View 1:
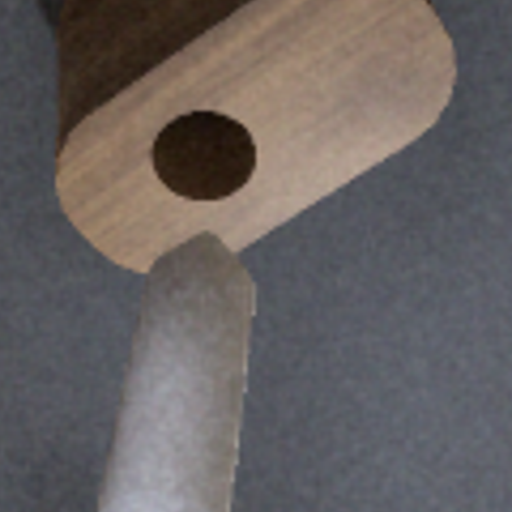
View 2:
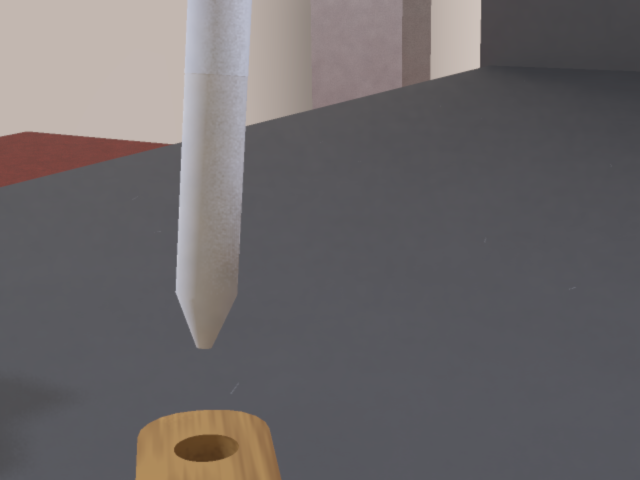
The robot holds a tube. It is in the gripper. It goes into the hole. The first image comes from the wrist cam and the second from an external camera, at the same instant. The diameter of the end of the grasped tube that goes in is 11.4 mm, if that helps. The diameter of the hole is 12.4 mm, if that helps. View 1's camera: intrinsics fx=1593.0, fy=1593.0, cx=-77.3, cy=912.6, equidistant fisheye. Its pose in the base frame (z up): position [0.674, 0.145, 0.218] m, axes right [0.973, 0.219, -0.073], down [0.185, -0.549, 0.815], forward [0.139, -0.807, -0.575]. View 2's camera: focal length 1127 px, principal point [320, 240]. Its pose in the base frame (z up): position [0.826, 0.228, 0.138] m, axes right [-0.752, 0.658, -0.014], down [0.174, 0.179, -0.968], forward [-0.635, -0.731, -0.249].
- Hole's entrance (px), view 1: [204, 156]
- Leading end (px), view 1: [207, 242]
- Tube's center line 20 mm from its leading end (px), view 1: [191, 343]
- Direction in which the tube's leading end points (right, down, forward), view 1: [0.21, -0.81, 0.55]
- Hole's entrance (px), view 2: [206, 447]
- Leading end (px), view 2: [204, 347]
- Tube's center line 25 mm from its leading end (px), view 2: [210, 214]
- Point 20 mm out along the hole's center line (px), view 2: [202, 348]
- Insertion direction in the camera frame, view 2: [0.01, 0.97, 0.25]
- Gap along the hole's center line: 20 mm
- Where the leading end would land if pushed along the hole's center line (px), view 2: [208, 445]
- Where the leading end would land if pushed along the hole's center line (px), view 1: [196, 158]

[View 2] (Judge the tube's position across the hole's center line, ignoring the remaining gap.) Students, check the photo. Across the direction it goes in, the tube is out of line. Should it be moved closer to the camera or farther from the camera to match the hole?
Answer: Closer

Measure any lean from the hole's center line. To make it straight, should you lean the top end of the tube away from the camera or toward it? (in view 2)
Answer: toward

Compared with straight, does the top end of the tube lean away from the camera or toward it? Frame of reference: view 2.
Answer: away

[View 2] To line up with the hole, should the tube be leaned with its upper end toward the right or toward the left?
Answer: Its upper end should be leaned toward the left.

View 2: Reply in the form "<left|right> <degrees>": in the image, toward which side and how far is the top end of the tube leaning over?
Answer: right 5

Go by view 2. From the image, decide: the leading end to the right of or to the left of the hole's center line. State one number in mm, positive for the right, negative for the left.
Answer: 0
